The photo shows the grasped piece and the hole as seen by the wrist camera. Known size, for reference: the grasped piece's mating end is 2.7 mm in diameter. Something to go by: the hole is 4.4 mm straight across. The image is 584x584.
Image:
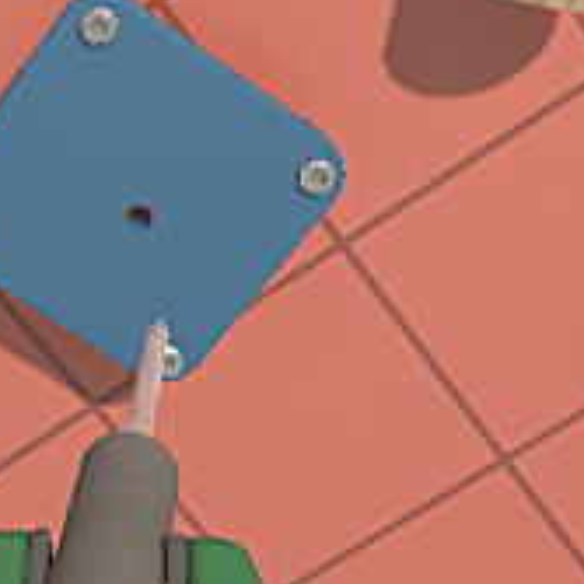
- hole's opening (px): (139, 217)
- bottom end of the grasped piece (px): (161, 318)
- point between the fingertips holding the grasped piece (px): (110, 549)
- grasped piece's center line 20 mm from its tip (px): (142, 409)
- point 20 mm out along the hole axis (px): (138, 273)
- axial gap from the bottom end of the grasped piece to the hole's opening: 47.9 mm
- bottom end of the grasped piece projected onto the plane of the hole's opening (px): (157, 173)
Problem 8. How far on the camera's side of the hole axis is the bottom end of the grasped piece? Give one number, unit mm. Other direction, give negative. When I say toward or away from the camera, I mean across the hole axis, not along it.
7.7
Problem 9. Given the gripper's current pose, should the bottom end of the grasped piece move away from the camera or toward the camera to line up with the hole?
away
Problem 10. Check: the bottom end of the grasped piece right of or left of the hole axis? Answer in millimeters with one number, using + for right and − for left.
3.0
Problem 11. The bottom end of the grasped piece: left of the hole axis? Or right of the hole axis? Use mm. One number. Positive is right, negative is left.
3.0
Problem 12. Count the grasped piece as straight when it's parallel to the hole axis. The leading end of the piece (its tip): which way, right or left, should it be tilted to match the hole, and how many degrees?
Left, 7°
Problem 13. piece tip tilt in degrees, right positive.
7
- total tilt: 7 degrees
